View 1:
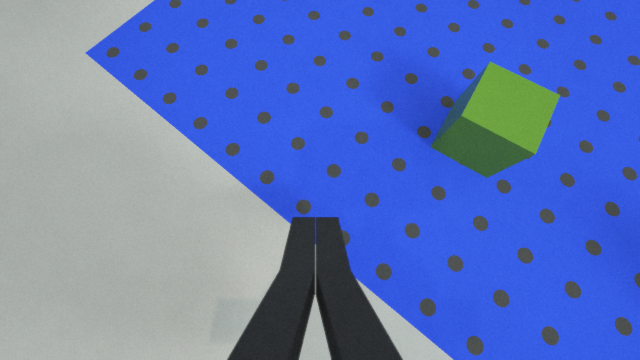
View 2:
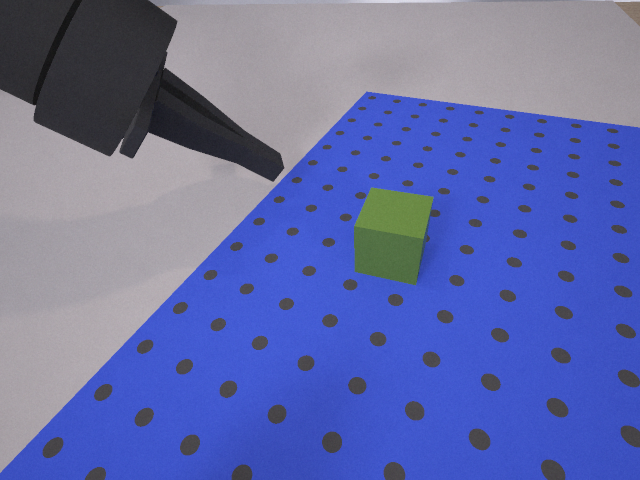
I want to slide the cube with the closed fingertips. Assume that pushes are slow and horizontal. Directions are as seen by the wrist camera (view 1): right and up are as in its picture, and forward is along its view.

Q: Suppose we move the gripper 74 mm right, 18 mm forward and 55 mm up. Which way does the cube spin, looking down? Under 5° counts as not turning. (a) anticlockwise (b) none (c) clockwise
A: c
